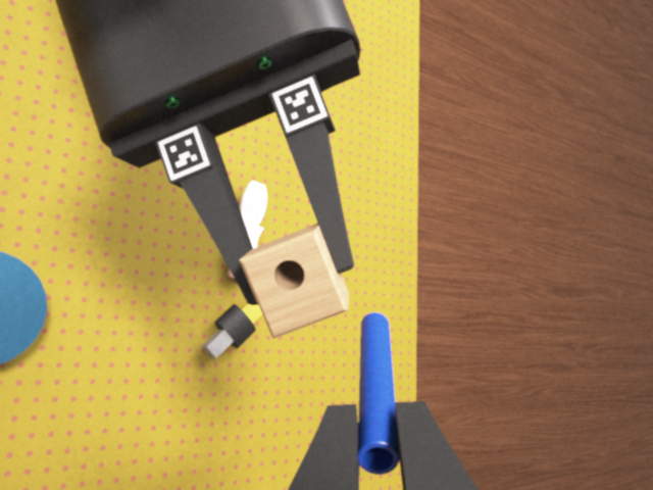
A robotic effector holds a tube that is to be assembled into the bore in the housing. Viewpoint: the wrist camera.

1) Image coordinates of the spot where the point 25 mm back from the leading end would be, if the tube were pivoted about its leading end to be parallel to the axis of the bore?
(379, 355)
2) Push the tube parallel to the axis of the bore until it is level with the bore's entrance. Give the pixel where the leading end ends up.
(372, 308)
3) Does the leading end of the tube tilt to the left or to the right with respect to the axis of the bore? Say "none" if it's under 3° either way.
none
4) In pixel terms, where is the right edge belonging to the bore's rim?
(304, 275)
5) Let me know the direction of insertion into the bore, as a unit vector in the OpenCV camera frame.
[0.05, -0.14, 0.99]
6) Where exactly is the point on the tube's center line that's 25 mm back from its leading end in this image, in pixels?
(376, 375)
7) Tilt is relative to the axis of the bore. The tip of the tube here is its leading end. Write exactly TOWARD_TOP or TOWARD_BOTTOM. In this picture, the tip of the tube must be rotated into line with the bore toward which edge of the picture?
TOWARD_BOTTOM
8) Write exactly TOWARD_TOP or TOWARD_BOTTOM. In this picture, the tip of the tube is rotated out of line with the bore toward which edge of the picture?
TOWARD_TOP
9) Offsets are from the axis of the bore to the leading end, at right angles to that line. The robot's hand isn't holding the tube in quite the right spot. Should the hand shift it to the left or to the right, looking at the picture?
It should shift it to the left.
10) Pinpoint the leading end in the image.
(374, 325)
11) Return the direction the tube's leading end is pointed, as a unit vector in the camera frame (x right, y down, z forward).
[0.07, -0.35, 0.93]
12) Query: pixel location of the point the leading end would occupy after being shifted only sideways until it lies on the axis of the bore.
(282, 287)
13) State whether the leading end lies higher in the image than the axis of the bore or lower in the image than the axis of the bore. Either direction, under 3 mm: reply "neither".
lower
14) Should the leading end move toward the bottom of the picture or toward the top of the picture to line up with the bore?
up
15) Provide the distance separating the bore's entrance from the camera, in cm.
17.3 cm
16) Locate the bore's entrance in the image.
(289, 275)
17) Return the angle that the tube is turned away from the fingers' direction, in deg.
9.2
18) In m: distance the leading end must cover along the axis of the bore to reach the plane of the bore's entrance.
Hard to tell from nearly end-on: probably 0.0140 to 0.0330 m. A side view would help.
